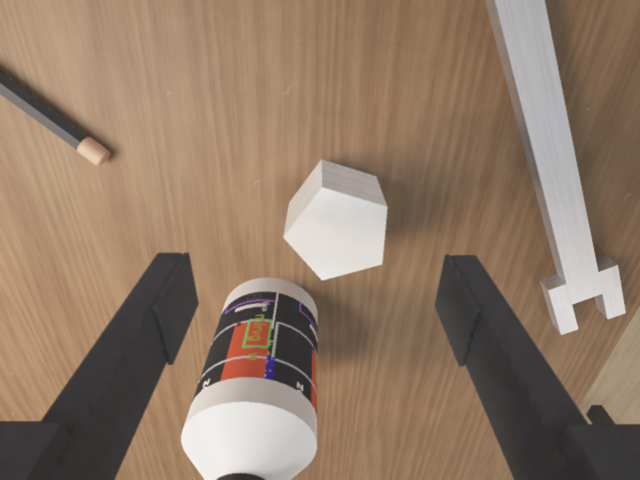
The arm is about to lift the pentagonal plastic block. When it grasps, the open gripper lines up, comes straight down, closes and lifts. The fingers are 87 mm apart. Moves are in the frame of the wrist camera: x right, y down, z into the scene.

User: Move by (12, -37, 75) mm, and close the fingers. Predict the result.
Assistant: It's held firmly, and lifts cleanly.

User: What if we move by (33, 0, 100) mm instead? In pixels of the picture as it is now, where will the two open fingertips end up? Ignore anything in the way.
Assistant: (300, 262) and (441, 263)

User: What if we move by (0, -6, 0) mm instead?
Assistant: (194, 262) and (439, 264)

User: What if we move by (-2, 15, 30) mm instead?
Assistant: (213, 305) and (413, 307)

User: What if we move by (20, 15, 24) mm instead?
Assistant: (260, 309) and (468, 311)

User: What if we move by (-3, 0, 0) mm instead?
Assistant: (186, 278) and (430, 280)

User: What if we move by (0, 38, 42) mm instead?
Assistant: (224, 351) and (410, 353)

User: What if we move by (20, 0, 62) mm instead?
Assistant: (273, 266) and (440, 267)

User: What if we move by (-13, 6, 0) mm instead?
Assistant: (157, 295) and (402, 297)
